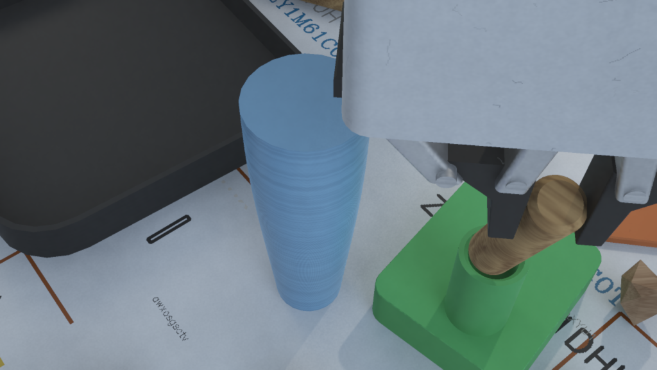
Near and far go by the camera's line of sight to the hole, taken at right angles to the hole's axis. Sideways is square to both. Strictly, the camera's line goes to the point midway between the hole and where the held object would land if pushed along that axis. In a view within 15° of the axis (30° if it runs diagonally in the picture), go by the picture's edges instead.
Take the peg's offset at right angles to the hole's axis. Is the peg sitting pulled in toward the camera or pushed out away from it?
Pulled in toward the camera, 4.0 mm.
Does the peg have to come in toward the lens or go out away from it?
out
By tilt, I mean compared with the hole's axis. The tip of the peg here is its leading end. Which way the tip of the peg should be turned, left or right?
It should be turned to the right.
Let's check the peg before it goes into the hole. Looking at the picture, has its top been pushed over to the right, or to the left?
Right
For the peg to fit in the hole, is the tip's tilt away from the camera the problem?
Yes
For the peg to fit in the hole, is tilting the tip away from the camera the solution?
No
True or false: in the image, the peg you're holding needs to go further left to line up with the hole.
False
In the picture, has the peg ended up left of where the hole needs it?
Yes
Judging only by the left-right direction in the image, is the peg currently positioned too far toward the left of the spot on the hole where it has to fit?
Yes
